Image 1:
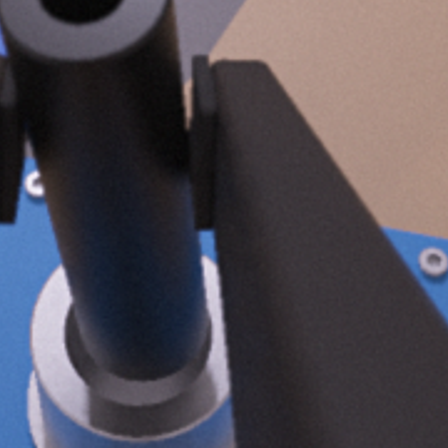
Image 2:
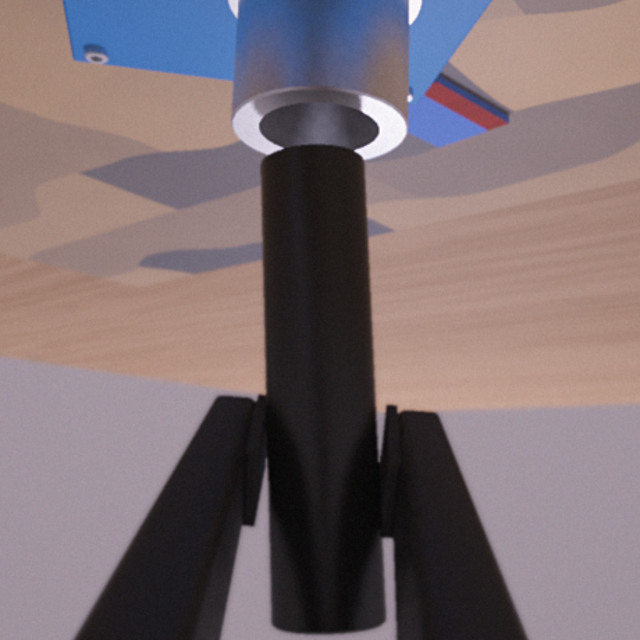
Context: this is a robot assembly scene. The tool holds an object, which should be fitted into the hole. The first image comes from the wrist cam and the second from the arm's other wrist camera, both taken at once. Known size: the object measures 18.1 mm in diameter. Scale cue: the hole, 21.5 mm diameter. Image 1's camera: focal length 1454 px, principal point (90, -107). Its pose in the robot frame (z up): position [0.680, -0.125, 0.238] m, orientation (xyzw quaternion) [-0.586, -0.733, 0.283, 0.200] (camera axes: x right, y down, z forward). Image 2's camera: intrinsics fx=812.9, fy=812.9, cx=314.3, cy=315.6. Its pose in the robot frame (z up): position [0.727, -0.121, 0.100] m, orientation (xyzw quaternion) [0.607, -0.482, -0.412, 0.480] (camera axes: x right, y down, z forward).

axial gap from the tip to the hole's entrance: 7.0 mm
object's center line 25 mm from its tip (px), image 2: (317, 305)
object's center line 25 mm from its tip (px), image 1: (127, 231)
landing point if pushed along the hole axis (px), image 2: (314, 127)
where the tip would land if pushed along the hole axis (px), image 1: (144, 339)

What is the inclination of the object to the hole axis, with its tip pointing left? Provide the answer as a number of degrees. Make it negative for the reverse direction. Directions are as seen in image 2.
4

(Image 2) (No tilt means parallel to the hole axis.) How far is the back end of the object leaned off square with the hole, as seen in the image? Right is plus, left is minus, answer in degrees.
4°

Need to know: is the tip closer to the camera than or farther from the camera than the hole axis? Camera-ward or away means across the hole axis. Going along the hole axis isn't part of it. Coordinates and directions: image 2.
closer

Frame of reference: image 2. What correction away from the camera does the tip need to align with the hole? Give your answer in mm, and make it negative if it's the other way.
1.2
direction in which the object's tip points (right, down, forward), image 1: [0.11, 0.65, 0.75]
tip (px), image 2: (312, 164)
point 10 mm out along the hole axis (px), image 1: (137, 300)
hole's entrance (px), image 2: (319, 130)

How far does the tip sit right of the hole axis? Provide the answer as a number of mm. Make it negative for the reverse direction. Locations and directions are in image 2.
-0.9

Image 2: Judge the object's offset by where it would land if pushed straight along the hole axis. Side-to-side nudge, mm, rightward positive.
0.9 mm
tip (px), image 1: (143, 318)
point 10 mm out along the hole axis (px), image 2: (317, 183)
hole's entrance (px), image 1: (138, 331)

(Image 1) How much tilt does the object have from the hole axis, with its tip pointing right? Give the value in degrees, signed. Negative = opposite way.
4

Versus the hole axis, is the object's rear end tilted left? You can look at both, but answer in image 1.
yes

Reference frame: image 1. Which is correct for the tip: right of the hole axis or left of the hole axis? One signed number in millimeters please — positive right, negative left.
0.9
